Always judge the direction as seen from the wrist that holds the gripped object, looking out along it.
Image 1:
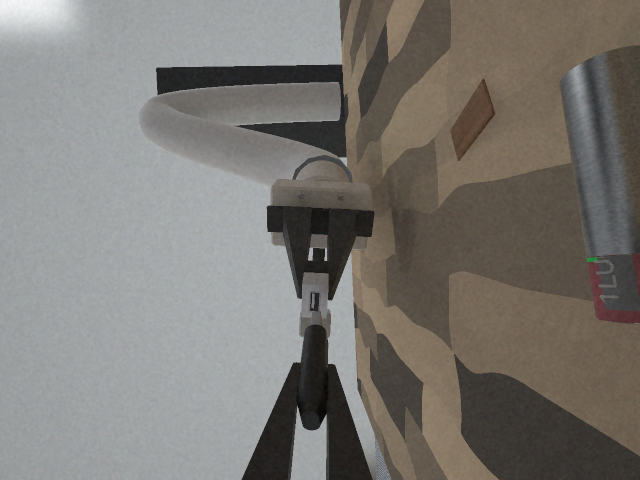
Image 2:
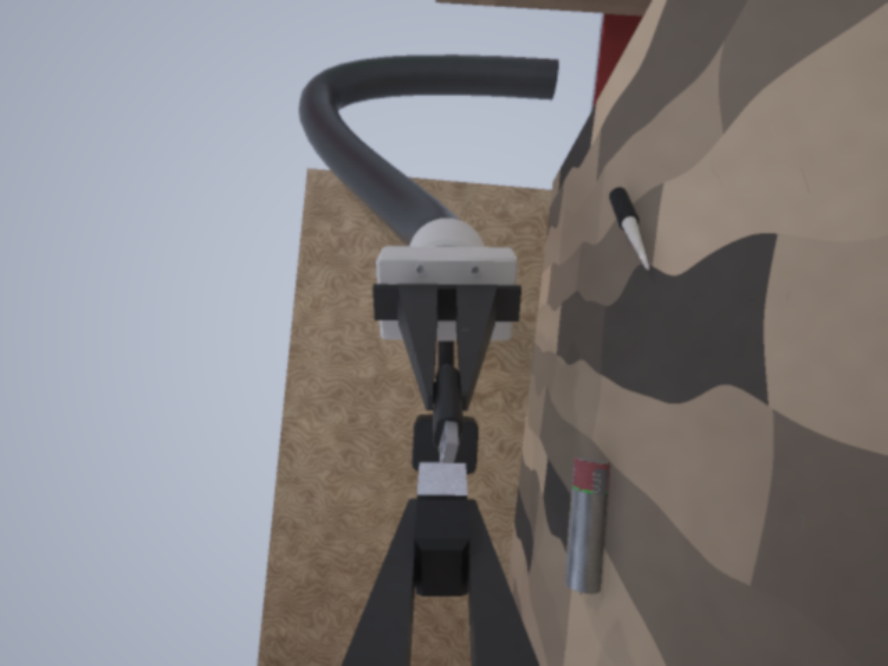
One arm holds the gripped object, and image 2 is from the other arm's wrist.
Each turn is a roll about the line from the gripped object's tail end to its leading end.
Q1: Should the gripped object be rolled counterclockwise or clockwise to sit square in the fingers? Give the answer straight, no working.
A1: clockwise
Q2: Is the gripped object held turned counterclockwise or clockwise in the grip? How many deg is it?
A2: counterclockwise, 11°
